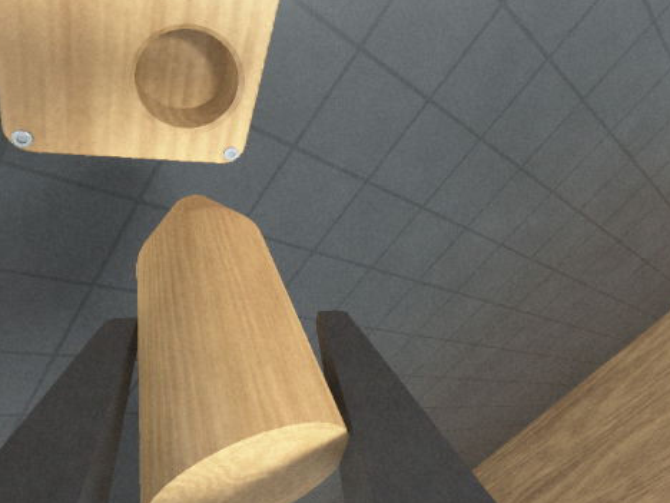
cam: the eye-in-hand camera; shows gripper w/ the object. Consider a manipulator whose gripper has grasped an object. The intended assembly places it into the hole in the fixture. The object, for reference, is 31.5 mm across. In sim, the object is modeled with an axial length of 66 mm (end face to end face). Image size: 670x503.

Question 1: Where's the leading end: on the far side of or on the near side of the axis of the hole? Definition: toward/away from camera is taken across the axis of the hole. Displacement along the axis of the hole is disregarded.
Far side
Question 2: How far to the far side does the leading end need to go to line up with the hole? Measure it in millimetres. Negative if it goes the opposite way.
-25
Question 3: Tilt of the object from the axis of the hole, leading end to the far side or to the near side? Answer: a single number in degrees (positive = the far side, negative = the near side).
0
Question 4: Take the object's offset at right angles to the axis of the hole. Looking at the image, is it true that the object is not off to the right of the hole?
Yes
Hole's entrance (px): (189, 83)
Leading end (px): (193, 213)
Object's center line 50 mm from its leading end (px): (230, 381)
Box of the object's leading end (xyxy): [170, 195, 216, 231]
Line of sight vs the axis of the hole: 19°
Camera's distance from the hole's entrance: 13.0 cm
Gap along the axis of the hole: 36 mm
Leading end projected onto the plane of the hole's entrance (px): (180, 154)
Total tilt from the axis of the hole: 0°
